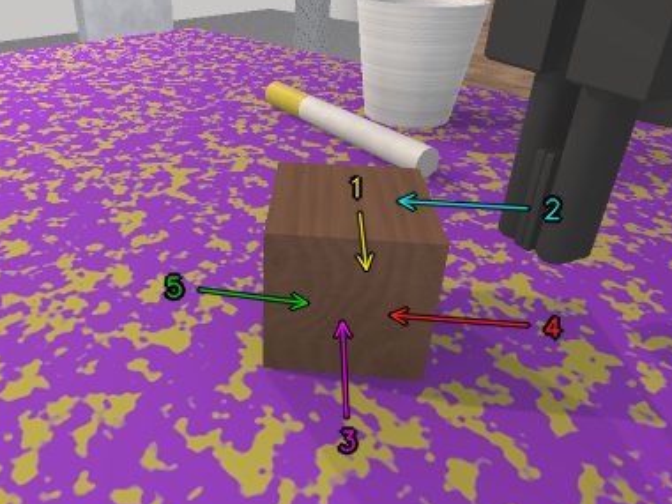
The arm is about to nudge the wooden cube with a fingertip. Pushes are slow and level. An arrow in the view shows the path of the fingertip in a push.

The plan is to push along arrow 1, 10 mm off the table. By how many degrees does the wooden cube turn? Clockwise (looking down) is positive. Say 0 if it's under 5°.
20
